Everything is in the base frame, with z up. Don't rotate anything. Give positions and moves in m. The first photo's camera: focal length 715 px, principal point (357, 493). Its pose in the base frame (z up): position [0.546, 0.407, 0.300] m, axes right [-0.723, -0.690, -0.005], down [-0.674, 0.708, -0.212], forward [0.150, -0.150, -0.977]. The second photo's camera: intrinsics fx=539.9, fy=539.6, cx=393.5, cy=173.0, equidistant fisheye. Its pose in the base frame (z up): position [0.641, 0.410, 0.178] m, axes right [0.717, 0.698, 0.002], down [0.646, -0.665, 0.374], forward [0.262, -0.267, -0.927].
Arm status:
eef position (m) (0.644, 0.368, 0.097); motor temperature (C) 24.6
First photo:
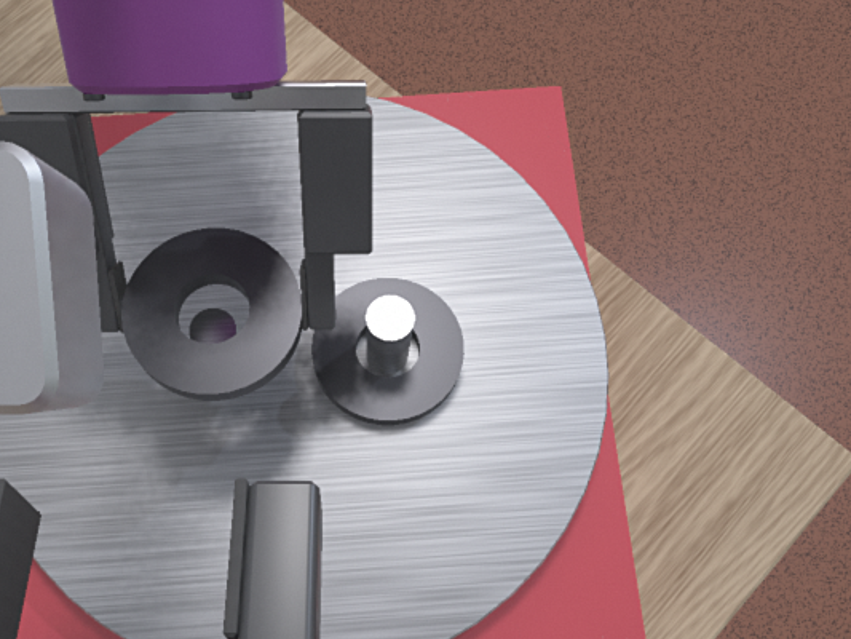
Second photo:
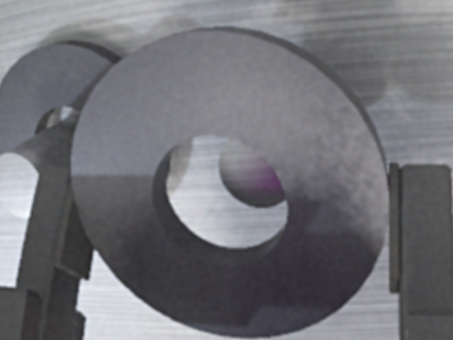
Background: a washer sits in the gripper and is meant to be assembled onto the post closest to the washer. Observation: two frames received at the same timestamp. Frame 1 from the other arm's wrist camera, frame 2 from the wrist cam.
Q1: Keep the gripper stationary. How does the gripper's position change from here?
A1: (0.000, 0.000, 0.000)
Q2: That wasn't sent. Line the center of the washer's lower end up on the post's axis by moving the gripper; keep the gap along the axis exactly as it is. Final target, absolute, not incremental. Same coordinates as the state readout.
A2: (0.646, 0.370, 0.097)
